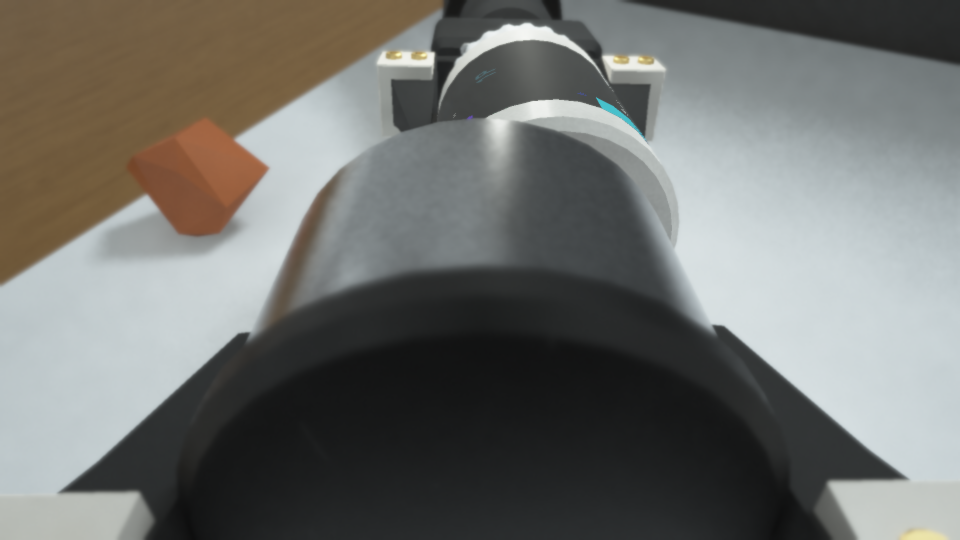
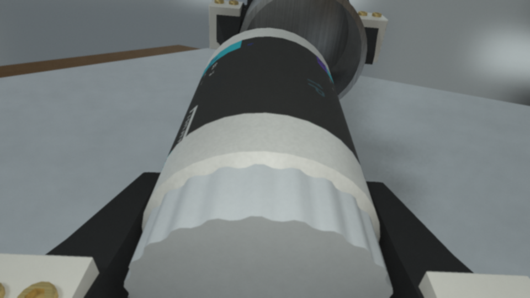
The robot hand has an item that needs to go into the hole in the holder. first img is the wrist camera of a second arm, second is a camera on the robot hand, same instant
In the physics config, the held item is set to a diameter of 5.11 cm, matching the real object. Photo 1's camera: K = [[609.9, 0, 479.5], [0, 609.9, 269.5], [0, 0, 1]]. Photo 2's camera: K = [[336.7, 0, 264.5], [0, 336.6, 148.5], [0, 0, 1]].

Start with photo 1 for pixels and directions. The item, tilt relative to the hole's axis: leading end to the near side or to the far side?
near side

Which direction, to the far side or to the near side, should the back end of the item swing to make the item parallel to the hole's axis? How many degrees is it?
near side, 2°

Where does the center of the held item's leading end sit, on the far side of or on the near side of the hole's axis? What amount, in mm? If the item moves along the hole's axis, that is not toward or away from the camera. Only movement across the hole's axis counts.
far side, 8.8 mm

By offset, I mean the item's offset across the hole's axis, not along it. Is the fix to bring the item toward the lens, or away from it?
Toward the lens, 8.8 mm.

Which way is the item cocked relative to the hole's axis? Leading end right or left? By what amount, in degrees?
right, 1°

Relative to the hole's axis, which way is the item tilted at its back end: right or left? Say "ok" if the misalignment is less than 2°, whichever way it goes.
ok

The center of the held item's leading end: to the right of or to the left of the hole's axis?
right
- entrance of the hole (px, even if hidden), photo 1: (480, 297)
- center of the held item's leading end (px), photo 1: (551, 245)
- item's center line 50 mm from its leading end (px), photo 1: (530, 149)
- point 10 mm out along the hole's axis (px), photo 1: (480, 261)
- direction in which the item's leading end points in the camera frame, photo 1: [0.02, 0.54, -0.84]
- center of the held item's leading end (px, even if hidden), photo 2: (267, 91)
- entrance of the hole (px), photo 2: (301, 56)
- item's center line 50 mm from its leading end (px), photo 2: (263, 171)
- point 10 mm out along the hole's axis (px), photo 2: (302, 63)
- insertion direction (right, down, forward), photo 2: [0.03, -0.55, 0.83]
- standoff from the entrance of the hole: 25.7 mm
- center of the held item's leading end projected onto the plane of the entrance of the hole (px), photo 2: (268, 68)
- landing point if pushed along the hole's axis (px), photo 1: (568, 330)

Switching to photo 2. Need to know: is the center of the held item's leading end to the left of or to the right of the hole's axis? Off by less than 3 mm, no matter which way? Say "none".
left
